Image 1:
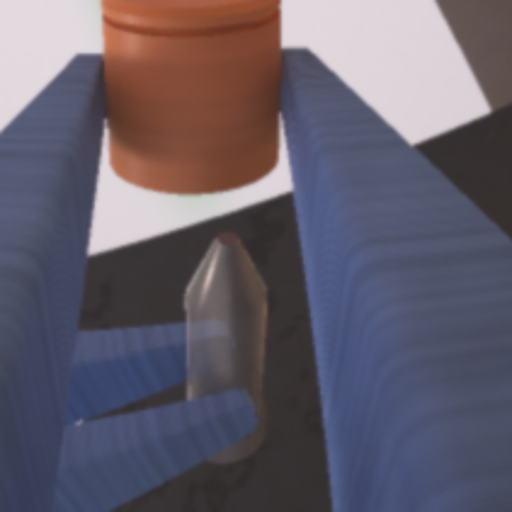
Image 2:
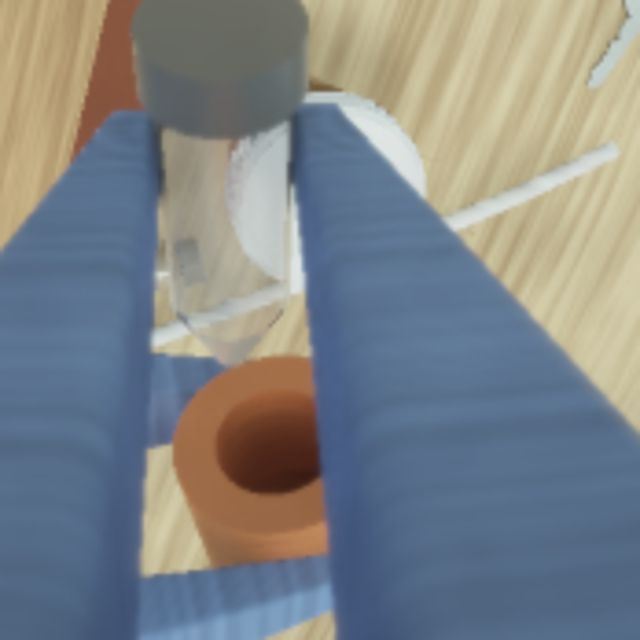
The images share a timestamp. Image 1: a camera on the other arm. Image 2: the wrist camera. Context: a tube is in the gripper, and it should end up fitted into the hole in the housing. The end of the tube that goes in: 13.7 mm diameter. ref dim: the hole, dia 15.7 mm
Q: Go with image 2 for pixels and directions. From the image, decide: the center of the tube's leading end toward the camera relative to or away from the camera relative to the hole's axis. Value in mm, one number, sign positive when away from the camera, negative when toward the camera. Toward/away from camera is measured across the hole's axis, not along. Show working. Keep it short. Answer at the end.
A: Image 2: tip at [231, 355], hole at [276, 441]
Image 1: tip at [227, 238], hole at [194, 155]
Let g be the gap along the axis, d the offset away from image 2's camera, and s the offset to the right in image 2
s ≈ -2.7 mm
In image 2 it looks 11.5 mm out along the axis: 0.51 g + 0.86 d + 0.01 s = 11.5
In image 1 it looks 13.6 mm out along the axis: 0.91 g - 0.42 s = 13.6
Solving: g = 13.7 mm, d = 5.3 mm
Answer: 5.3
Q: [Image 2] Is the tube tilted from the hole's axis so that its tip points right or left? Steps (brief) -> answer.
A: Tip at [231, 355]
50 mm back along its center line: [220, 29]
If it were straight, that would be at [148, 49]
The difference has a component of 74.6 px right
At about 10.87 px/mm, that's 74.6 / 10.87 = 6.9 mm
Its tail end leans asin(6.9 / 50) = 8° that way, so its tip points left
Answer: Left
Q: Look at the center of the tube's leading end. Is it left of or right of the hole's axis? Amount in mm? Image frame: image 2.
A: Left, 2.7 mm
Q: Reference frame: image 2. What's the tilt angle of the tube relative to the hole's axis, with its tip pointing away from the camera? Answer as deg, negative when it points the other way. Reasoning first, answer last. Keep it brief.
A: If it were straight, the tube would be seen about 35° from end-on
It's seen about 36° from end-on
Its tail end leans 36 - 35 = 1° away from the camera, so its tip points toward the camera
Answer: -1
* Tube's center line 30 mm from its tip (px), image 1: [225, 363]
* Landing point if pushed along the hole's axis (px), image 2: [247, 413]
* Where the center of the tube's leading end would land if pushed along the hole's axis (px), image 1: [228, 162]
